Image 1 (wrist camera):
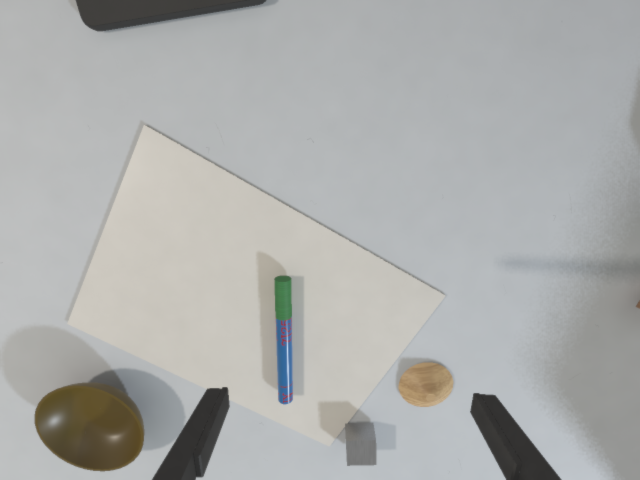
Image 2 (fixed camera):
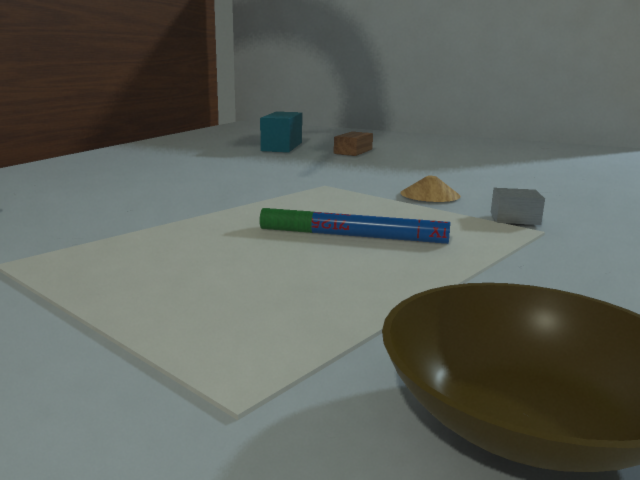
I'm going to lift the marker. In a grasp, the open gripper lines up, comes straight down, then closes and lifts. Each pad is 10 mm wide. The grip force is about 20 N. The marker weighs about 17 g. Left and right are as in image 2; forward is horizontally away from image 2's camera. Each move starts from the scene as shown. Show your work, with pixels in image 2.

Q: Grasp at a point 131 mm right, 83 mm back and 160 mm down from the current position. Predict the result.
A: Open fingertips: (422, 235) and (425, 198)
Their height above the table: 21 mm
Way in: clear.
Between the pads: nothing. They close 5 mm short of it.
Answer: The fingers miss it, and close on air.

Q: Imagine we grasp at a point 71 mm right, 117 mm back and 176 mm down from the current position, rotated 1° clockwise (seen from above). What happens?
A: Open fingertips: (325, 276) and (351, 229)
Their height above the table: 5 mm
Way in: a finger hits the marker at (358, 215).
Answer: A finger hits the marker on the way in.

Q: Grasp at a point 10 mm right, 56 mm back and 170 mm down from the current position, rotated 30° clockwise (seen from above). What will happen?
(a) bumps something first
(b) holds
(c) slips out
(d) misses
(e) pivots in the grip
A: Open fingertips: (206, 228) and (300, 203)
Their height above the table: 11 mm
Way in: clear.
The fingers overlap it by 5 mm from their tips.
They meet a corner or a slope.
That's too steep for friction to hold.
Answer: c

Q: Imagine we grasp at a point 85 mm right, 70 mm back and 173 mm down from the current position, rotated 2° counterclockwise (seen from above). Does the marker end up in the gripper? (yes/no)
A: Open fingertips: (349, 247) and (361, 209)
Their height above the table: 8 mm
Way in: clear.
The fingers overlap it by 9 mm from their tips.
Width at the pads: 15 mm
Once gripped, the pads press on it head-on.
Weight: about 17 g
Center of mass: (352, 225), 3 mm horizontally from the middle of where it's gripped
The pads can hold that.
Answer: yes
